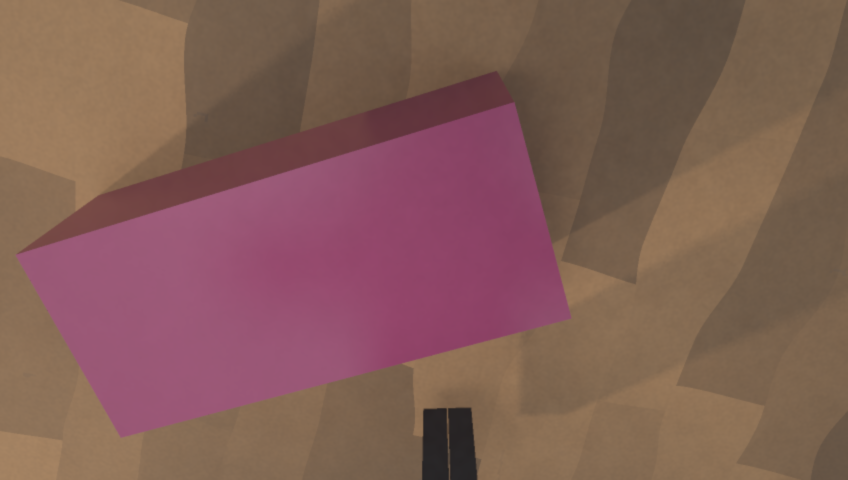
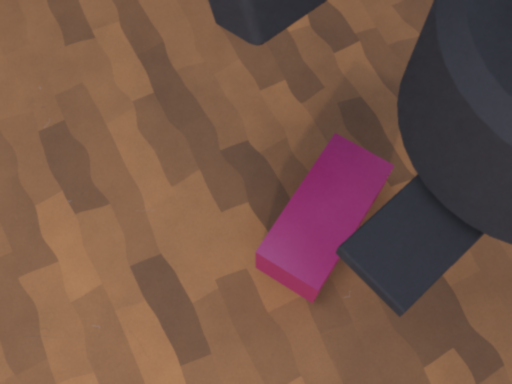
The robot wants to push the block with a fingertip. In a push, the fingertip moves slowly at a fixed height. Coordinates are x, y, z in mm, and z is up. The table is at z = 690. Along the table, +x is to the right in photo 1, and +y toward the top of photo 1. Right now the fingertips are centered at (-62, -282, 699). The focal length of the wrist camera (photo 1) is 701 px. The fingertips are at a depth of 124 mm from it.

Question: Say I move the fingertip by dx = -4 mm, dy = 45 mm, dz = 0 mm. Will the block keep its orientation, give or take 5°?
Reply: No.

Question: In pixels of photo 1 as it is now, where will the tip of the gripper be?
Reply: (428, 207)

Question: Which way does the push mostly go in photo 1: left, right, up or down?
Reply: up

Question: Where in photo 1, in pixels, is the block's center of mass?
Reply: (312, 251)

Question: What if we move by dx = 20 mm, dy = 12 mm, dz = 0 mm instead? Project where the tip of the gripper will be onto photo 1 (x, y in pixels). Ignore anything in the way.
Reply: (564, 393)
